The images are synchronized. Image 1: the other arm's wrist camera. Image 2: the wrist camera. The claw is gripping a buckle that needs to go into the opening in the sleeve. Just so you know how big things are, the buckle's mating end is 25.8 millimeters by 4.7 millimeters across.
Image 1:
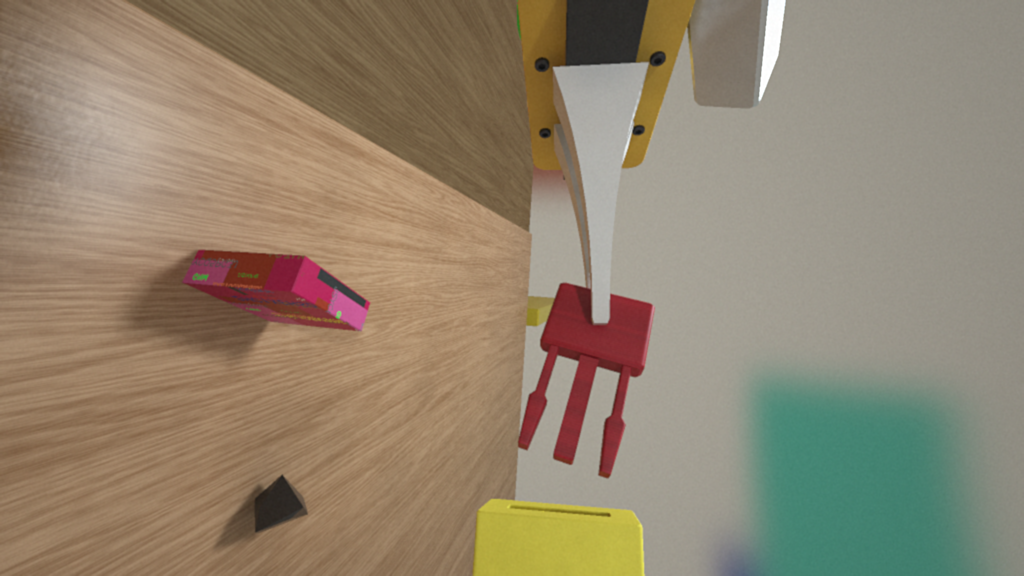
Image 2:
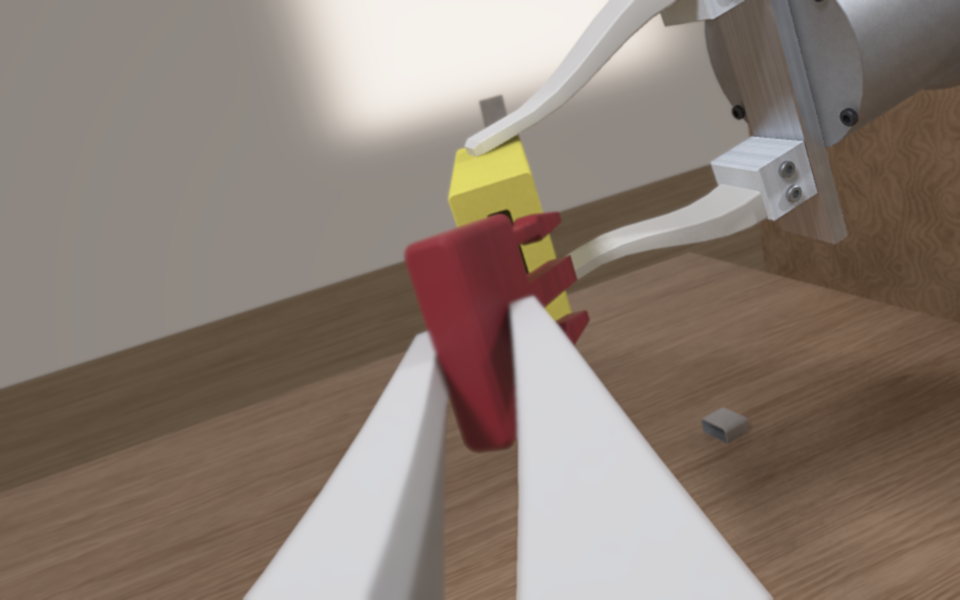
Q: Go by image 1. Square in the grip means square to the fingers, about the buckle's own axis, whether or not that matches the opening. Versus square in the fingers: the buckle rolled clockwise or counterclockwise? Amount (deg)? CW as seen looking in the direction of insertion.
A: 3° clockwise

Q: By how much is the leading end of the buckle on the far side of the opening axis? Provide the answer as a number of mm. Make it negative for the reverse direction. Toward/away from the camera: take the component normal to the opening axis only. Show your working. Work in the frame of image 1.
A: Image 1: tip at (562, 460), opening at (558, 510)
Image 2: tip at (563, 269), opening at (514, 267)
Let g be the gap along the axis, d the offset away from image 1's camera, and s the offset to the right in image 1
s ≈ 0.9 mm
In image 1 it looks 10.9 mm out along the axis: 0.98 g + 0.18 d = 10.9
In image 2 it looks 9.7 mm across the axis (right is positive): -0.98 d - 0.19 s = 9.7
Solving: g = 13.0 mm, d = -10.1 mm
Final answer: -10.1

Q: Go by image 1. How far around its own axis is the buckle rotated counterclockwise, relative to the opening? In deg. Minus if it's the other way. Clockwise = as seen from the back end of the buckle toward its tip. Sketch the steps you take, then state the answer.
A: Across its tip, its midline runs from (517, 444) to (609, 476)
Matched to the opening, that would run from (518, 445) to (610, 476)
So it's rolled about 2° counterclockwise
Final answer: 2

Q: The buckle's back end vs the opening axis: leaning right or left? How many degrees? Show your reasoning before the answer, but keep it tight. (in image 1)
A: Tip at (562, 460)
30 mm back along its center line: (590, 355)
If it were straight, that would be at (563, 339)
The difference has a component of 27.6 px right
At about 3.65 px/mm, that's 27.6 / 3.65 = 7.6 mm
Its back end leans asin(7.6 / 30) = 15° that way, so its tip points left
Final answer: 15° right

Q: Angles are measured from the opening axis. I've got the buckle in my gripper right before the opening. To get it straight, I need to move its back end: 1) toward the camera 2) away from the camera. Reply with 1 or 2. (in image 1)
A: 1

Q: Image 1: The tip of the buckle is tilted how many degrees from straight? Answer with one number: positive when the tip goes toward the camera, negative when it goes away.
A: +19°

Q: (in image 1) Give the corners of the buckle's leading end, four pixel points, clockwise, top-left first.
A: (517, 442), (611, 474), (608, 479), (518, 447)

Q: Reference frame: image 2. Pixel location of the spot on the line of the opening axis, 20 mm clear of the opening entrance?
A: (519, 303)

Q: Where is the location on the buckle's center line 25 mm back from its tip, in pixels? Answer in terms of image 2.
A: (522, 300)

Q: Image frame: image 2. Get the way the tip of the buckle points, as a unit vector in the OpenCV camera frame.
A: [0.39, -0.25, 0.89]

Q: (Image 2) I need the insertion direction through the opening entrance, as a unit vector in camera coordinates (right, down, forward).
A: [0.00, -0.40, 0.92]

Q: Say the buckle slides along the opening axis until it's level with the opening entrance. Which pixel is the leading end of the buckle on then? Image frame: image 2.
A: (556, 248)

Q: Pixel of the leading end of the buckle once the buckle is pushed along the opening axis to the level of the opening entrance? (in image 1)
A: (561, 519)
